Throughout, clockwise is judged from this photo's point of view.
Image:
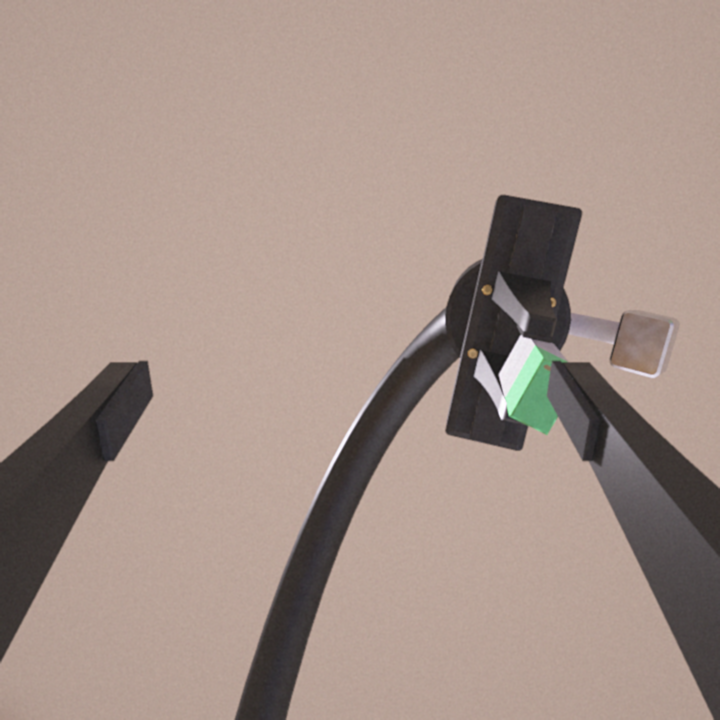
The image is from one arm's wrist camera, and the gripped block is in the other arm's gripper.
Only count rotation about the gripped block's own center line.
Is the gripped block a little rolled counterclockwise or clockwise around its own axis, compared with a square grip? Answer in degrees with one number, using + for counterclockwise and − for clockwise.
-15

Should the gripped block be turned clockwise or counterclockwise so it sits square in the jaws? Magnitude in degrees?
counterclockwise, 15°
